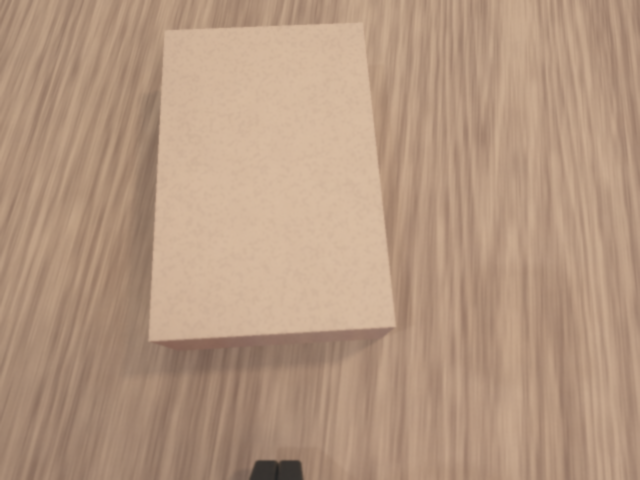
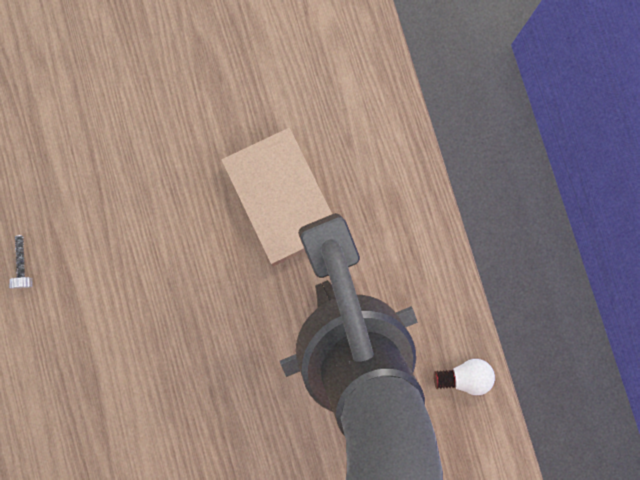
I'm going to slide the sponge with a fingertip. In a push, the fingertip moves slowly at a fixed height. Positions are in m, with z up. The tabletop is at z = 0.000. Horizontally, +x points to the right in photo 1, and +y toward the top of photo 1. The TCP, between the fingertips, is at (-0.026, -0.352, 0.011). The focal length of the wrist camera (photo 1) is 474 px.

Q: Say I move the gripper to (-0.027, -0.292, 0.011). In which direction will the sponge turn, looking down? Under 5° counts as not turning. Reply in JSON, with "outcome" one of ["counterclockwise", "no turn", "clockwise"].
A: {"outcome": "no turn"}
